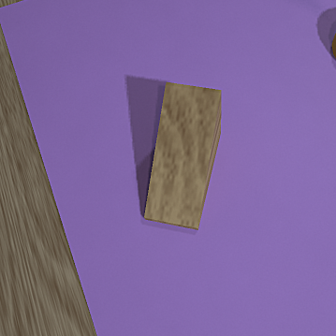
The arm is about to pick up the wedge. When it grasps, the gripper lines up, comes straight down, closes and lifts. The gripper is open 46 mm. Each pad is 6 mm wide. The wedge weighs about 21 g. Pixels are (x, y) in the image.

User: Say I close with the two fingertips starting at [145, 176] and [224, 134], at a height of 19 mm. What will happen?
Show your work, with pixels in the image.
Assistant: Way in: clear.
The fingers overlap it by 11 mm from their tips.
They meet a corner or a slope.
That's too steep for friction to hold.
Answer: It slips out of the fingers as they lift.
